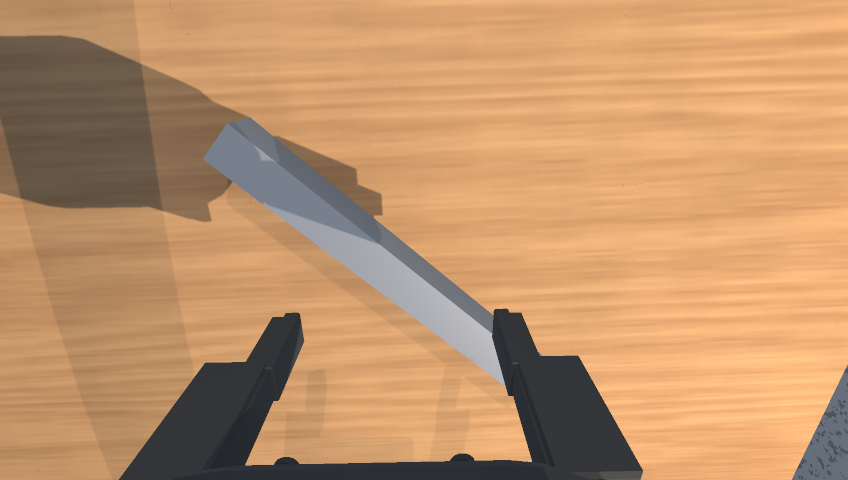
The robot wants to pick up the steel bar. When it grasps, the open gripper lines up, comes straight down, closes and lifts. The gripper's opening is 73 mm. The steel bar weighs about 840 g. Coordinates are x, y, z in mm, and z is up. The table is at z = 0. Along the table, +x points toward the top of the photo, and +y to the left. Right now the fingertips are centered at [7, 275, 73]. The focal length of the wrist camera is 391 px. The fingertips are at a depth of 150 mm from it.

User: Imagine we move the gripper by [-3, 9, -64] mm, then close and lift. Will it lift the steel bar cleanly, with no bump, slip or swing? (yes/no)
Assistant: no

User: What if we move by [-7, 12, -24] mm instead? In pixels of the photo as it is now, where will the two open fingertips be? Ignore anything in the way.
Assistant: [292, 308] and [455, 305]

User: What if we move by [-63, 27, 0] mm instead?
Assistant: [258, 444] and [422, 441]

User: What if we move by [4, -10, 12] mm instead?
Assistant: [321, 337] and [529, 333]
